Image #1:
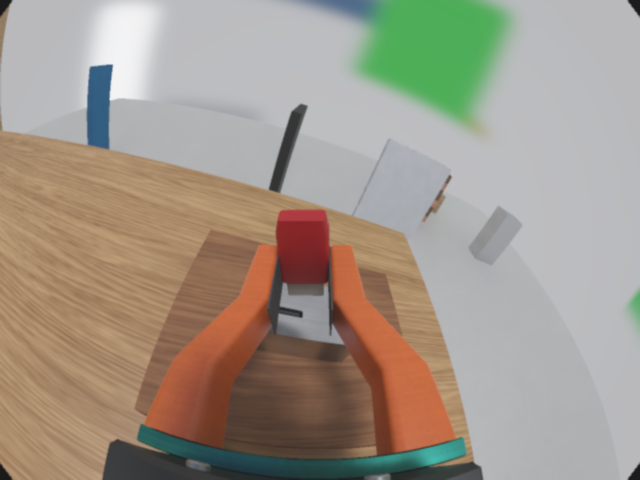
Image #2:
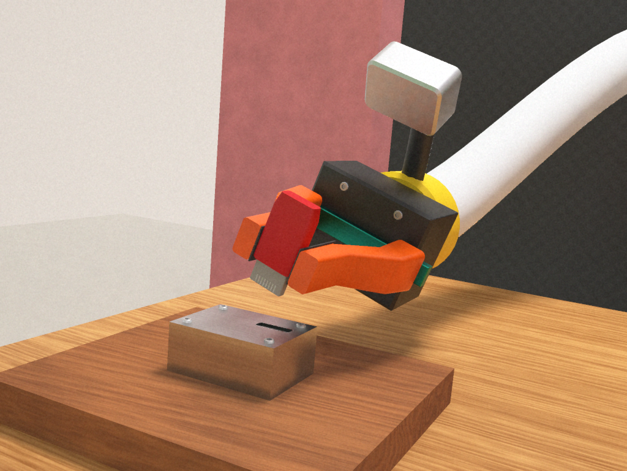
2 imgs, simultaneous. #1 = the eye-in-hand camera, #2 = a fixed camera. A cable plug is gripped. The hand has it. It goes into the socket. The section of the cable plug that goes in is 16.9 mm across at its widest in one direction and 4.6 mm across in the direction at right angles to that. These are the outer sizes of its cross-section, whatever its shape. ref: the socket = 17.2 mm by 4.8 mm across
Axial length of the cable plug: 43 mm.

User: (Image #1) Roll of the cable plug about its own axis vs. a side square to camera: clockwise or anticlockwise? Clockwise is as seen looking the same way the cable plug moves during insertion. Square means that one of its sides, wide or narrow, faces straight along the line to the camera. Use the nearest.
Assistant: Clockwise

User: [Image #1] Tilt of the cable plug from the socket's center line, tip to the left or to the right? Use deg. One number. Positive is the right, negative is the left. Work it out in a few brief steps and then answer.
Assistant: Tip at (306, 292)
30 mm back along its center line: (303, 242)
If it were straight, that would be at (328, 245)
The difference has a component of 23.8 px to the left
At about 2.53 px/mm, that's 23.8 / 2.53 = 9.4 mm
Its top leans asin(9.4 / 30) = 18° that way, so its tip points to the right
=> 18

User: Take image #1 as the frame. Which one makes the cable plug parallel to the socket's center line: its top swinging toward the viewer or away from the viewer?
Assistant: Away

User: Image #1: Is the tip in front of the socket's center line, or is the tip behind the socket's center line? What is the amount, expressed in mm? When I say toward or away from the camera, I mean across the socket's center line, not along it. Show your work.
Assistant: Image #1: tip at (306, 292), socket at (287, 311)
Image #2: tip at (266, 286), socket at (274, 327)
Let g be the gap along the axis, d the offset away from image #1's camera, and s the offset to the right in image #1
s ≈ 4.8 mm
In image #1 it looks 12.1 mm out along the axis: 0.6 g + 0.8 d - 0.02 s = 12.1
In image #2 it looks 17.6 mm out along the axis: 0.95 g - 0.21 d + 0.21 s = 17.6
Solving: g = 17.9 mm, d = 1.8 mm
=> 1.8 mm behind

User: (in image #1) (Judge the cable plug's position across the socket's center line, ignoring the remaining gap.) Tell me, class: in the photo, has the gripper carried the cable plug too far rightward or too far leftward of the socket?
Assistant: It has carried it too far rightward.

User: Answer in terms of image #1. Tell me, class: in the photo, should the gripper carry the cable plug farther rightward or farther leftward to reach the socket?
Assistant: It should carry it farther leftward.
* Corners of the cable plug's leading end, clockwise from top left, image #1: (289, 288), (323, 288), (324, 296), (288, 295)
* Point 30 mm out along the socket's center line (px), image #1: (303, 273)
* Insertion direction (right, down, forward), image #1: [-0.33, 0.75, 0.57]
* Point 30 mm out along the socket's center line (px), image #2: (279, 261)
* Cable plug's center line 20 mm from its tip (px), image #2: (282, 247)
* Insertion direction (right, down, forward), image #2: [-0.08, 0.98, 0.17]
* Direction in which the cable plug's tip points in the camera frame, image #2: [-0.37, 0.88, 0.30]
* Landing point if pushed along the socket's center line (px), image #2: (263, 325)
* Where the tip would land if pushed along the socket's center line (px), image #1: (296, 312)

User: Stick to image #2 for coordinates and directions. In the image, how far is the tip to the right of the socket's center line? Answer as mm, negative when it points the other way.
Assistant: -4.7
